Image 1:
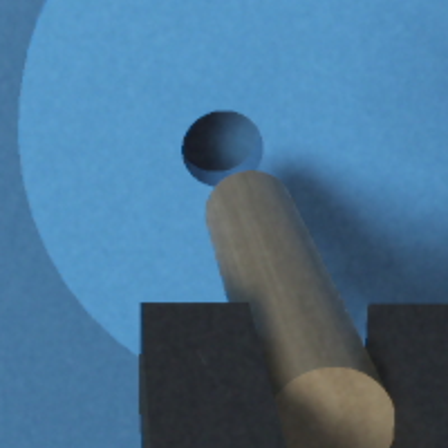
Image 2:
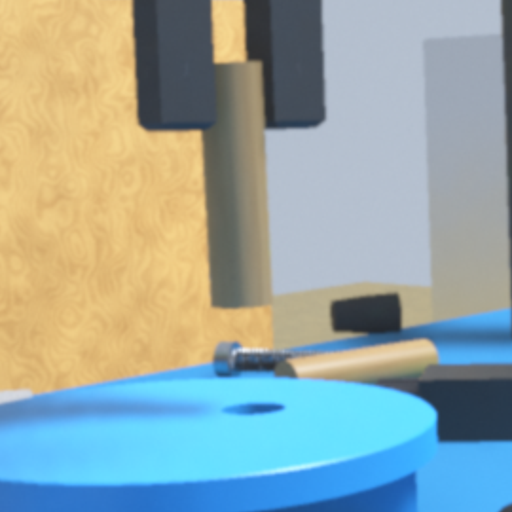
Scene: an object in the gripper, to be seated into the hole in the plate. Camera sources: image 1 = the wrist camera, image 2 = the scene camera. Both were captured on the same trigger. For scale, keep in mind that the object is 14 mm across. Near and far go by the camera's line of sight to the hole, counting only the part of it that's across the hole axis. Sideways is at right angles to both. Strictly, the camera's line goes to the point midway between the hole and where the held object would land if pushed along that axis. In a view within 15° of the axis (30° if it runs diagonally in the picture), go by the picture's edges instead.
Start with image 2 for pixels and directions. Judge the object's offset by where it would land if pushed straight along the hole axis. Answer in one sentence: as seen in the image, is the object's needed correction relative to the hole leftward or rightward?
Its needed correction is rightward.
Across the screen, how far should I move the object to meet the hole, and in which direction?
1.4 mm to the right
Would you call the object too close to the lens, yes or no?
No
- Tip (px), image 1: [249, 212]
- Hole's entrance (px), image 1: [222, 149]
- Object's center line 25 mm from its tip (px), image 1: [279, 292]
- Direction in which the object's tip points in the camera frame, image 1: [-0.01, -0.21, 0.98]
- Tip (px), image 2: [241, 304]
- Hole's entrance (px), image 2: [253, 408]
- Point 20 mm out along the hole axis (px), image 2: [249, 320]
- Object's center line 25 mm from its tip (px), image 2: [236, 192]
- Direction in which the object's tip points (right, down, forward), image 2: [0.04, 0.99, 0.15]
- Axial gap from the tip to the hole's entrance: 23.6 mm
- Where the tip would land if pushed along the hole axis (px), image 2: [247, 408]
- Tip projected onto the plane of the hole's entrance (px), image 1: [227, 156]
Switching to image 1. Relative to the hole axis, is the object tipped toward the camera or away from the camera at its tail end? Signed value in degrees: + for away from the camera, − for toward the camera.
0
